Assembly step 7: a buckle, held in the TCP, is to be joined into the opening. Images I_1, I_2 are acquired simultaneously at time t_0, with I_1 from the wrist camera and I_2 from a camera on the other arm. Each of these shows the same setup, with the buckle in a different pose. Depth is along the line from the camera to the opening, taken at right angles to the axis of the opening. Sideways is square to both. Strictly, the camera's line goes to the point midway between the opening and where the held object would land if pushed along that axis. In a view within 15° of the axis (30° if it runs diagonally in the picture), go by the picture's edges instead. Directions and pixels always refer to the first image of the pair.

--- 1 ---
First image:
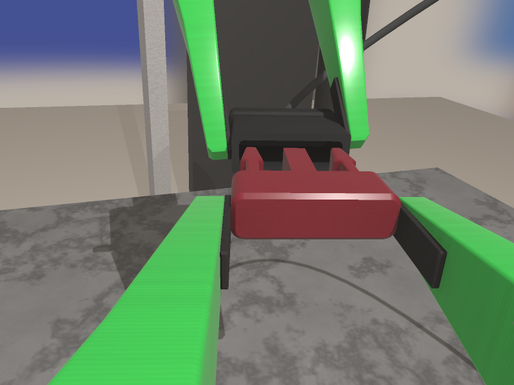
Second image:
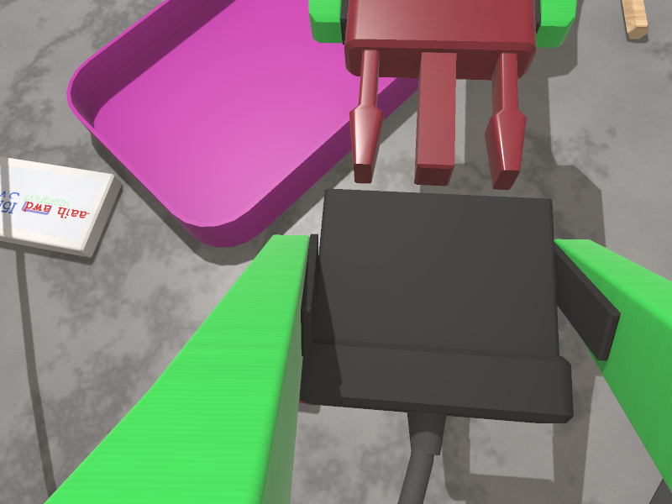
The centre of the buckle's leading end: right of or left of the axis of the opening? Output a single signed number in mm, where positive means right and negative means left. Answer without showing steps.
0.0
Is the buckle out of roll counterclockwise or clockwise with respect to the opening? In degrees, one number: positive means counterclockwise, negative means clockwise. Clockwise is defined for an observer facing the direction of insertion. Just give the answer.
0
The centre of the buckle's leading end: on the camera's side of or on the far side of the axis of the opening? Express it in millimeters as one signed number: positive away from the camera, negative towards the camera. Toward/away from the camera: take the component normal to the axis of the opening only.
0.0
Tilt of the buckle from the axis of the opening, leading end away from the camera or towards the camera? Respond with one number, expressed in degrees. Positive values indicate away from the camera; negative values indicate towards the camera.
0
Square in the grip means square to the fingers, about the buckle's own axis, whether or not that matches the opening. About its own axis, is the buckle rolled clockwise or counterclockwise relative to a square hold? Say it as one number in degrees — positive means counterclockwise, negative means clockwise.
0
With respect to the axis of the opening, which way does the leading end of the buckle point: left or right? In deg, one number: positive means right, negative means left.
0
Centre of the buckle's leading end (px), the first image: (293, 160)
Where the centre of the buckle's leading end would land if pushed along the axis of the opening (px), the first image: (290, 154)

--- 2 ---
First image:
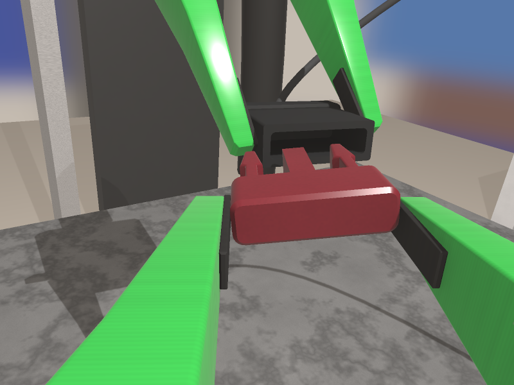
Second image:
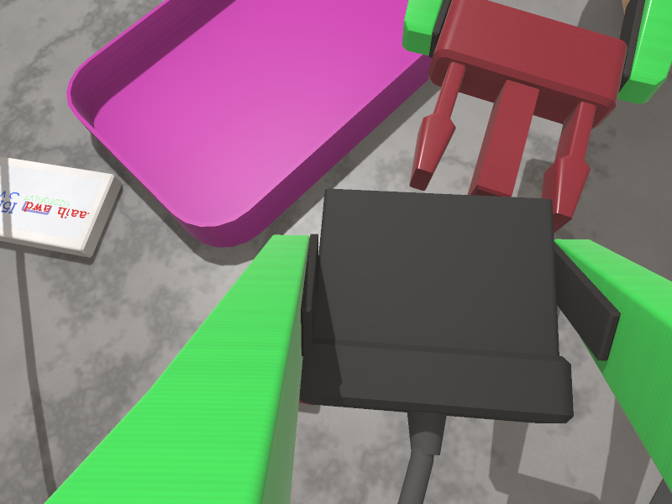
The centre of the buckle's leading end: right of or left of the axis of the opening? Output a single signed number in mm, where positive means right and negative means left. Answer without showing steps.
-10.2
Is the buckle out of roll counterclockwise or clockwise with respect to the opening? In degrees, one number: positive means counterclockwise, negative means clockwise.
6
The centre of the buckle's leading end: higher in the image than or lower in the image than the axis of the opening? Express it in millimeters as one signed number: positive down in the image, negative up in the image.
3.5
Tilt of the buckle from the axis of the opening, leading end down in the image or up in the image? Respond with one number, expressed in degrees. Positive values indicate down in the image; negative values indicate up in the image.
-1
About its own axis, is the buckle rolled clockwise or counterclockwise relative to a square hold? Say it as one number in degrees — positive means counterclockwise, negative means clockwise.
6
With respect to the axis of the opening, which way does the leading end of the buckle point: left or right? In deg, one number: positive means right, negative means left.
14
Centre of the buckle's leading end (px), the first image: (293, 160)
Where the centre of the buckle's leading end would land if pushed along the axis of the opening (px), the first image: (288, 156)

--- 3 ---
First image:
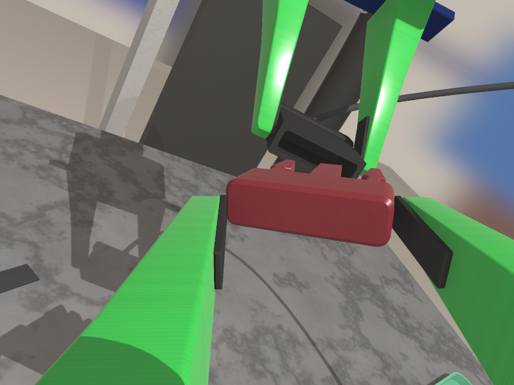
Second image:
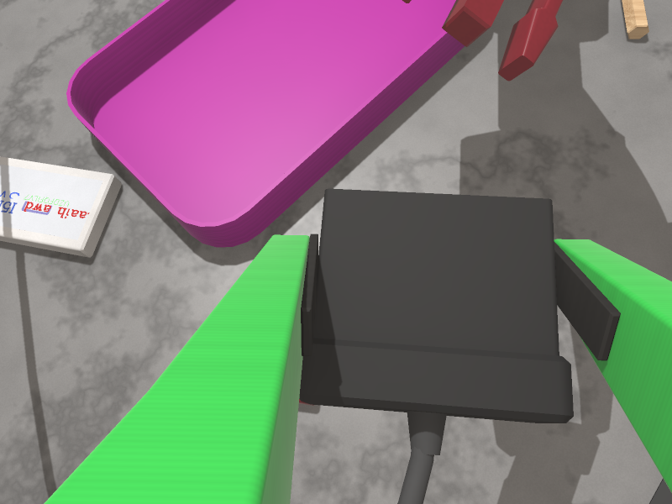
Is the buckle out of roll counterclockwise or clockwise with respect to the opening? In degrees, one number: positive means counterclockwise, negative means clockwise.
26
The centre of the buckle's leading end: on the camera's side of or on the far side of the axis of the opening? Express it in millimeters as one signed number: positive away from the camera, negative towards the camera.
-6.0
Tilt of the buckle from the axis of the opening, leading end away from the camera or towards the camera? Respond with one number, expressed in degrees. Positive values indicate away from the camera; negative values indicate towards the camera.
18
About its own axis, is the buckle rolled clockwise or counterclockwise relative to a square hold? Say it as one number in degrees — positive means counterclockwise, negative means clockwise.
-2
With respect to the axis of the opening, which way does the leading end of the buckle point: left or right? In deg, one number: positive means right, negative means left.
12
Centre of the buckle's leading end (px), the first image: (330, 176)
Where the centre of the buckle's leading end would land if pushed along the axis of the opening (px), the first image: (312, 143)

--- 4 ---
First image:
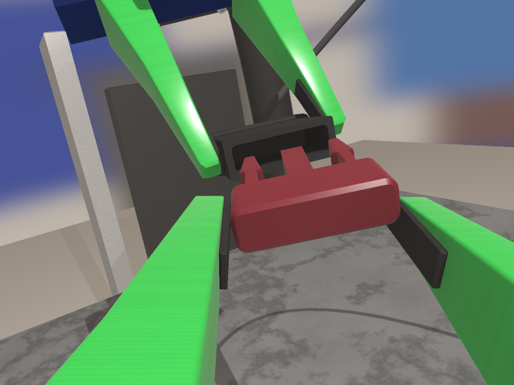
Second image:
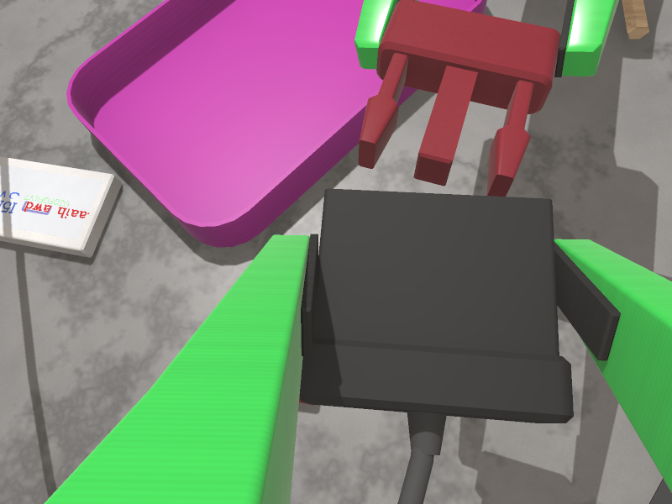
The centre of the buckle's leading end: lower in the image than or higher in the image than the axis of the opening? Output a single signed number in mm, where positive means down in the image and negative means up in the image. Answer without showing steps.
2.9
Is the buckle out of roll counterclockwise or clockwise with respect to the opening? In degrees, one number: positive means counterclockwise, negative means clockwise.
1
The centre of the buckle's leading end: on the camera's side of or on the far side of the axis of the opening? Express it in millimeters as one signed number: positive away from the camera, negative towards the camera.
1.4
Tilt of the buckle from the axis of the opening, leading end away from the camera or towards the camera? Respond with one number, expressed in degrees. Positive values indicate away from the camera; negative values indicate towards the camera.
7
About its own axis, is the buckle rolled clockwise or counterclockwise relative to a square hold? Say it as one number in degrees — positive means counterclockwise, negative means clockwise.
13
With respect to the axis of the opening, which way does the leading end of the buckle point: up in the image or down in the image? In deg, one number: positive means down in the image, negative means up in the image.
-15
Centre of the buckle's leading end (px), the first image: (293, 160)
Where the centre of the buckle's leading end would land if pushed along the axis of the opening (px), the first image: (284, 157)

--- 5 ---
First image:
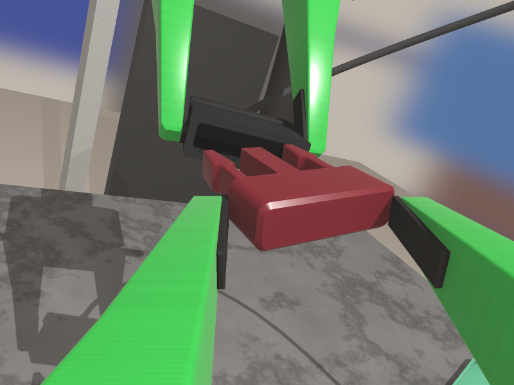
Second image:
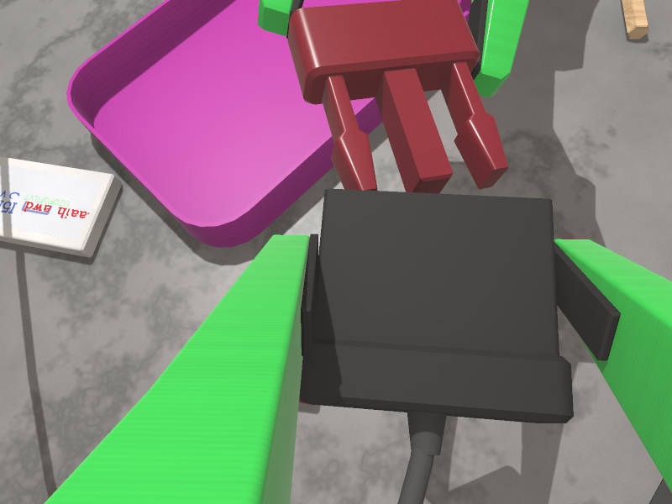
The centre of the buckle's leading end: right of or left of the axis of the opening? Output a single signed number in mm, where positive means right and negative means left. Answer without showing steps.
-1.4
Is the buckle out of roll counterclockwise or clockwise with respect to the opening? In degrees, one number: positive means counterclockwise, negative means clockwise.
13
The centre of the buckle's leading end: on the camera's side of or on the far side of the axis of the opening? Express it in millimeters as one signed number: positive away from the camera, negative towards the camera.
1.6
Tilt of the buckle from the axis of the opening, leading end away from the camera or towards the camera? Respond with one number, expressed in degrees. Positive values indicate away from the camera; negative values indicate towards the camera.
-14
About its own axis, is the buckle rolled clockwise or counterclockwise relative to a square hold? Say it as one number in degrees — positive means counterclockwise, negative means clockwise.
-3
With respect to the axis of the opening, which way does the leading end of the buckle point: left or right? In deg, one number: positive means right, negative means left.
-13
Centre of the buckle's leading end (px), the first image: (249, 160)
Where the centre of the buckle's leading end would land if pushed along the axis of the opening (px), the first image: (247, 155)

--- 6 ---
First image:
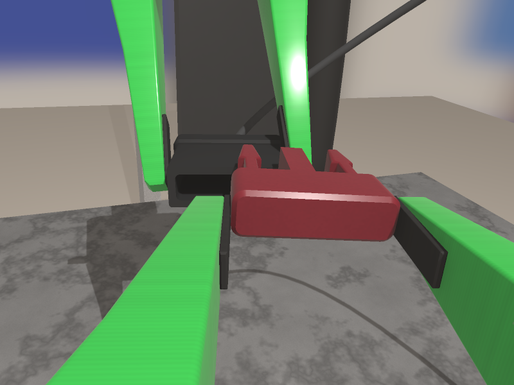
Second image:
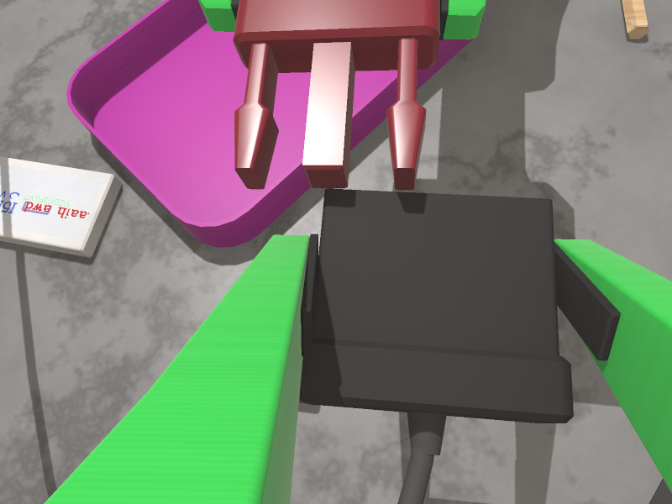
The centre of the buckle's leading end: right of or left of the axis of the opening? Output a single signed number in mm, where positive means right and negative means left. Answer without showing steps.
19.6
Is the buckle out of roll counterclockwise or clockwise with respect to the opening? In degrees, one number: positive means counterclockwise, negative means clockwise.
-3
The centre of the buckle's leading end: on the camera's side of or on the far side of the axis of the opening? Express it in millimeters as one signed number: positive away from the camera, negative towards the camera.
-5.8
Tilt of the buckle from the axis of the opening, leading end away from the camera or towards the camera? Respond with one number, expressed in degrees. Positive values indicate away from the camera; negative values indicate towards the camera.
0
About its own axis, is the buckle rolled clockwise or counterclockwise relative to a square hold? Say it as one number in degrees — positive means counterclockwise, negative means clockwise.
-3
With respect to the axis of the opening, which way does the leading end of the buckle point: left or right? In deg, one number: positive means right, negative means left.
-1
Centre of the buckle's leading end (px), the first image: (289, 159)
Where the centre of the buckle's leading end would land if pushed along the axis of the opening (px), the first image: (289, 159)
